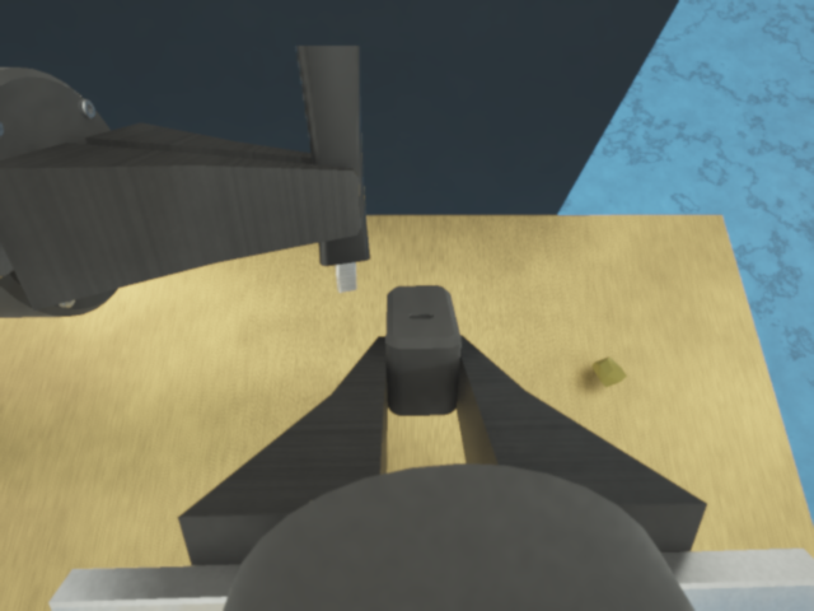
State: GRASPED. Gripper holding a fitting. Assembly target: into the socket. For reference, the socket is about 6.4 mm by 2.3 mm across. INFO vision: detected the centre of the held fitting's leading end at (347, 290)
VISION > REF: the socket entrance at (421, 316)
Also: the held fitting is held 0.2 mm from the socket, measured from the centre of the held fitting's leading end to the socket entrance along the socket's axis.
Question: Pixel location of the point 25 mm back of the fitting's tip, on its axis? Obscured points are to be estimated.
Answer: (341, 210)
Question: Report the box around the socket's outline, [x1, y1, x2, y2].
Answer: [409, 313, 432, 318]
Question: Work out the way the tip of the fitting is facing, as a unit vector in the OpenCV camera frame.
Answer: [0.00, 0.87, 0.49]
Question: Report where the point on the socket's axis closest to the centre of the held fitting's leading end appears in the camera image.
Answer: (421, 315)
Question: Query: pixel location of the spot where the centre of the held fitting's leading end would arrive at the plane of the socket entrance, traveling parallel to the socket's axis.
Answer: (347, 290)
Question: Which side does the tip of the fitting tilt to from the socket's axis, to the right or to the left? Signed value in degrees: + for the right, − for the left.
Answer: 0
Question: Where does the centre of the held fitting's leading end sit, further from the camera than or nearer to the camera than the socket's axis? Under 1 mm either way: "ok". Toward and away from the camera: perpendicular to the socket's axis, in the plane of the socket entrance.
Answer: Further
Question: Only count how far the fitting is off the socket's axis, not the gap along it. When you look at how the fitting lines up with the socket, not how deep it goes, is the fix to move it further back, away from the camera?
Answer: No
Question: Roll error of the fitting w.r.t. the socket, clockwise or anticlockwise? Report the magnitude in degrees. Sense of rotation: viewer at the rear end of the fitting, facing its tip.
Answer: 18° anticlockwise
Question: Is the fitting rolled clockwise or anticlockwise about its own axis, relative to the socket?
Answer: Anticlockwise
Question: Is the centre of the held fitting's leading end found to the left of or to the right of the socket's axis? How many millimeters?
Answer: 21.2 mm left
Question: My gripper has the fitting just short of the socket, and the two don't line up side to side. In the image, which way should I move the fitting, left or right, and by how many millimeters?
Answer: Right, 21.2 mm
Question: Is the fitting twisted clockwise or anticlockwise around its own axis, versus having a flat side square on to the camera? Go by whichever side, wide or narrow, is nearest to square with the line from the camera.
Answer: Anticlockwise
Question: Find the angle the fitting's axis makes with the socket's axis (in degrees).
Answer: 0
